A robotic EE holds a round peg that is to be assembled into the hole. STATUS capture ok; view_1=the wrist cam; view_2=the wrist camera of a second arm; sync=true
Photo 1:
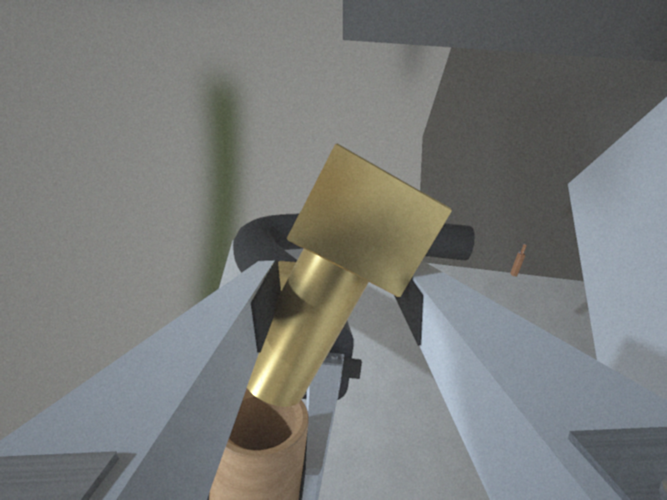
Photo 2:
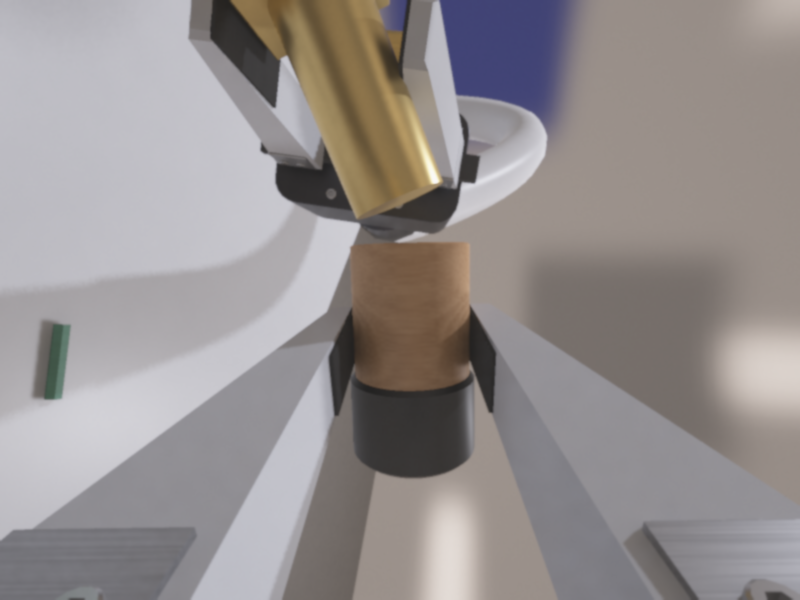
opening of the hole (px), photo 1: (262, 415)
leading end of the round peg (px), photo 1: (273, 380)
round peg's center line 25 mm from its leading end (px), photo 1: (304, 322)
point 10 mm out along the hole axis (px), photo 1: (263, 391)
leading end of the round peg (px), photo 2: (399, 201)
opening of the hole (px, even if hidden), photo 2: (409, 244)
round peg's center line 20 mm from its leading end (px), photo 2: (369, 125)
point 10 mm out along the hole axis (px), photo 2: (408, 207)
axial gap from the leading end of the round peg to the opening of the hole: 0.0112 m
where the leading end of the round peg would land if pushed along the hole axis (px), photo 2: (400, 244)
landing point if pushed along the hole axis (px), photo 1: (270, 406)
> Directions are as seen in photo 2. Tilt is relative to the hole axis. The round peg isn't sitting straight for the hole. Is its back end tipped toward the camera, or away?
Toward
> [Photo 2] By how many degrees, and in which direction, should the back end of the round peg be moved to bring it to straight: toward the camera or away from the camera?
3°, away from the camera
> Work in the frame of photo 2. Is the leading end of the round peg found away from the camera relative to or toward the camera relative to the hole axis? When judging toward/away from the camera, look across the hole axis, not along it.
toward
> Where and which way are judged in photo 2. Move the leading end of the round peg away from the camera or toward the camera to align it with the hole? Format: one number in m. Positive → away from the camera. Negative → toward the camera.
0.0047
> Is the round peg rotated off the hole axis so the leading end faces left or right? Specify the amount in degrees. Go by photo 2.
21° right
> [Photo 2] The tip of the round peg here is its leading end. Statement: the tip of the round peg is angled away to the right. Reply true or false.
true
